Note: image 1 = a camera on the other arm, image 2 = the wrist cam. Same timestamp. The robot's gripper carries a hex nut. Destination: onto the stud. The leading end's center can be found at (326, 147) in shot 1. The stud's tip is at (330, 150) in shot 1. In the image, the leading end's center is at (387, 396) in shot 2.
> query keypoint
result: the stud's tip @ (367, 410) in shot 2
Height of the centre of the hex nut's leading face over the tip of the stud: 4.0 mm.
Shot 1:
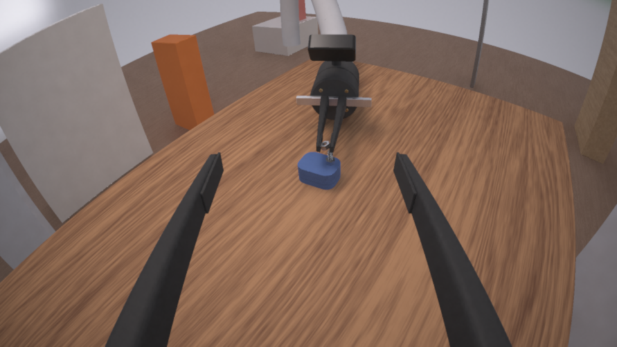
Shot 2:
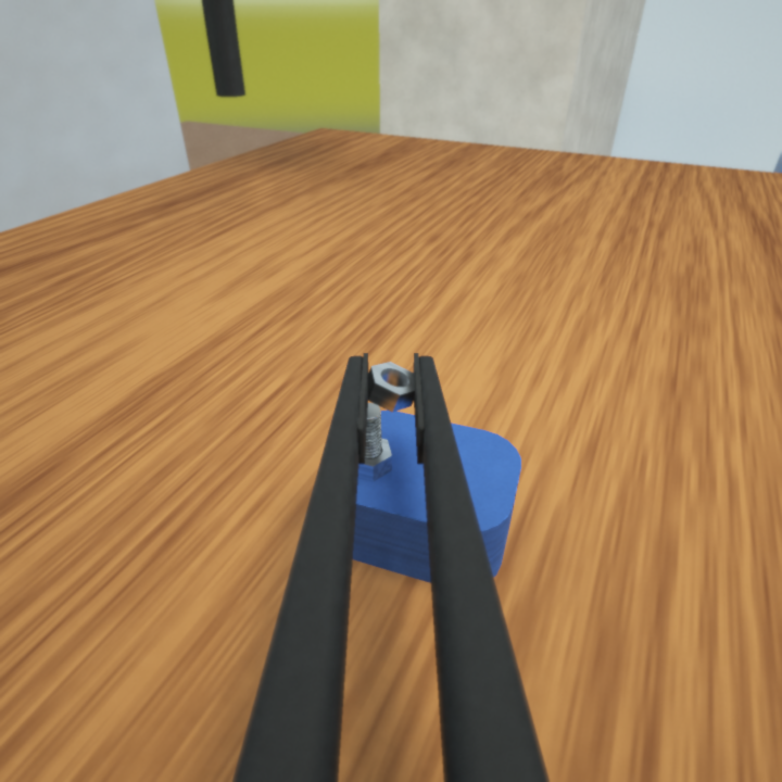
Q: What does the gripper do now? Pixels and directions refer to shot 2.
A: Tilt the hex nut's back end 18 degrees left, pivoting on its leading end. Move the hex nut 4.3 mm left. Then guide it straight on.
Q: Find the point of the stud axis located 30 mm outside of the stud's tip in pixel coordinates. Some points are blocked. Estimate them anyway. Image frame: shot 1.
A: (329, 127)
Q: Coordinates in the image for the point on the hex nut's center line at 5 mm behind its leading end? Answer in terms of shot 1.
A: (324, 143)
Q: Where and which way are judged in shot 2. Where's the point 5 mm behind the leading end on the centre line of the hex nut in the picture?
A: (394, 378)
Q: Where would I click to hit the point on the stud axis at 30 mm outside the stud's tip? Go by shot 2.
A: (363, 283)
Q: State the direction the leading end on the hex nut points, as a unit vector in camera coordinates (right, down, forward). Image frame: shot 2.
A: [-0.31, 0.76, 0.57]
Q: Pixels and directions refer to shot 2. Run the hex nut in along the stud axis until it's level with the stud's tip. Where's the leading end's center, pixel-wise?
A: (387, 410)
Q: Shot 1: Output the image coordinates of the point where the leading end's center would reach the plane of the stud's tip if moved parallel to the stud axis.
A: (326, 150)
